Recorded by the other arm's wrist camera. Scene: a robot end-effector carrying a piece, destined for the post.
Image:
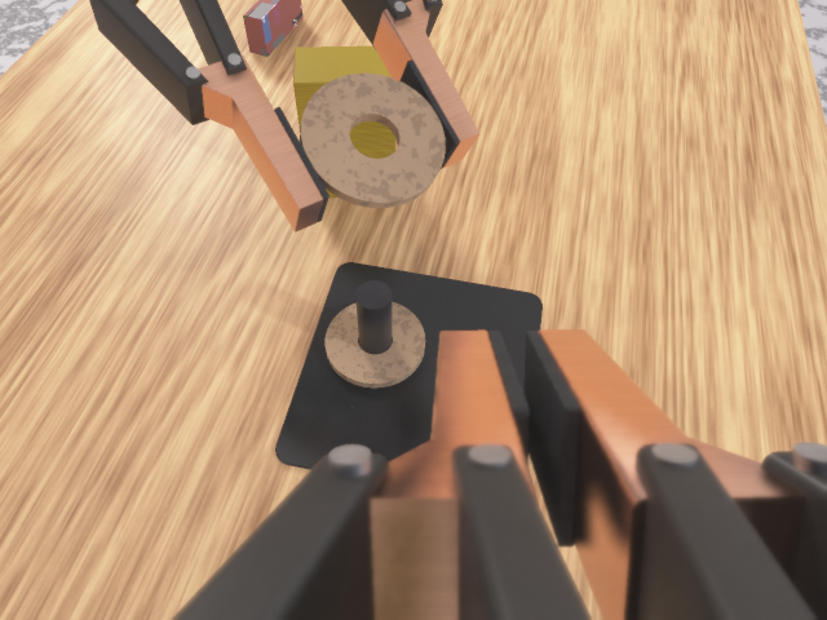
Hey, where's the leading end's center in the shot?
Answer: (372, 143)
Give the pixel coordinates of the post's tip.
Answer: (373, 294)
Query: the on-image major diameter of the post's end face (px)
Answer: 36 px
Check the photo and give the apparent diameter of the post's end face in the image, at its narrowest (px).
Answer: 29 px
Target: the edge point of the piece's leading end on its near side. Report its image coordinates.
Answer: (370, 208)
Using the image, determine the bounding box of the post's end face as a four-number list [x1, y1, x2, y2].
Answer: [355, 280, 391, 309]
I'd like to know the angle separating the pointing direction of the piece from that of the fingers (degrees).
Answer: 87°
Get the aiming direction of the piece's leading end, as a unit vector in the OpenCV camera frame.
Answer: [-0.23, 0.29, 0.93]
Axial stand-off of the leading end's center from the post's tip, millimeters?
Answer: 90 mm
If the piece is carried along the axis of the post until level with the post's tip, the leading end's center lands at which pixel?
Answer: (376, 290)
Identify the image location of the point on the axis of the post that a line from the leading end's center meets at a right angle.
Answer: (368, 147)
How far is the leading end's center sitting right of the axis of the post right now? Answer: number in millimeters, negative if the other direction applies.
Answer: 2
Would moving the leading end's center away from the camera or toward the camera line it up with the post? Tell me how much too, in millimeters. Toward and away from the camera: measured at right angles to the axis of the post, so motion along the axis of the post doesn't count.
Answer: Toward, 2 mm
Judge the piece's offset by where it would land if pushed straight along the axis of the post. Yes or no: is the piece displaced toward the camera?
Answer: No
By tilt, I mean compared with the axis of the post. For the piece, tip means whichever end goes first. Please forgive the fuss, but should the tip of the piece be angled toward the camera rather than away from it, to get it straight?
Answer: Yes
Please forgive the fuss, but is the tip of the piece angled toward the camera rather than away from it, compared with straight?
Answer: No
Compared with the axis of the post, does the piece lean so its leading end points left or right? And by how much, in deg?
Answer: Left, 10°
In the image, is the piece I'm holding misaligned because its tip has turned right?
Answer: No
